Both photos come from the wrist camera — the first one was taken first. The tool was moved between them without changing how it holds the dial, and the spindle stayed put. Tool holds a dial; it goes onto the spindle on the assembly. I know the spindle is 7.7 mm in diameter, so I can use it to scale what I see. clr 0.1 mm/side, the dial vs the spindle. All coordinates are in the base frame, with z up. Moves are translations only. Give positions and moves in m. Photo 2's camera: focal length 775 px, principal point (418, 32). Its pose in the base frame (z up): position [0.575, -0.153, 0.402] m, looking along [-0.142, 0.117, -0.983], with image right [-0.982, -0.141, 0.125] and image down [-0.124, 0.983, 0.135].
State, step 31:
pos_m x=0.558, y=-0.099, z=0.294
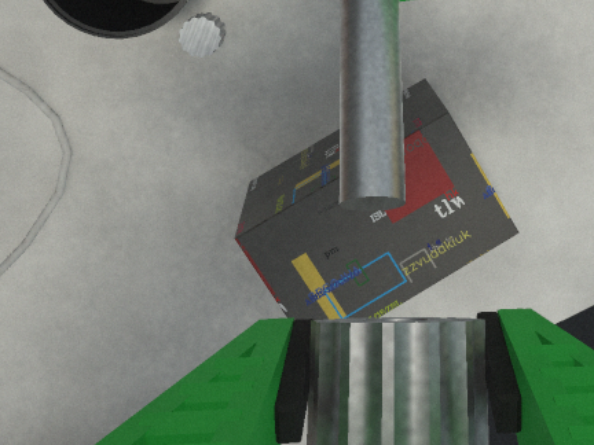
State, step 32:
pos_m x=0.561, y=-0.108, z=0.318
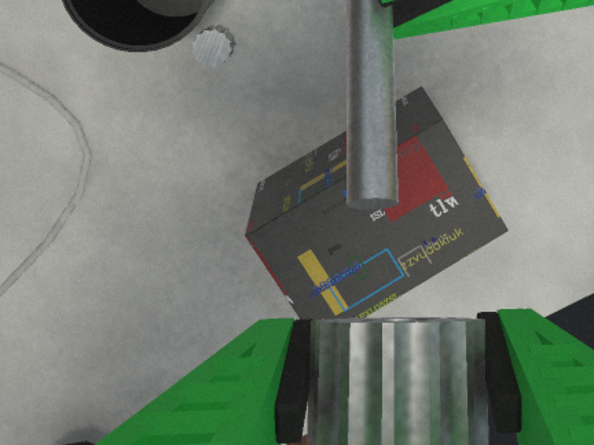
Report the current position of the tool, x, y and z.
x=0.561, y=-0.108, z=0.318
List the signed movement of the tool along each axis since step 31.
x=0.003, y=-0.009, z=0.024
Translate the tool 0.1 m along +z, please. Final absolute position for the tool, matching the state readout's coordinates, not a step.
x=0.561, y=-0.108, z=0.418
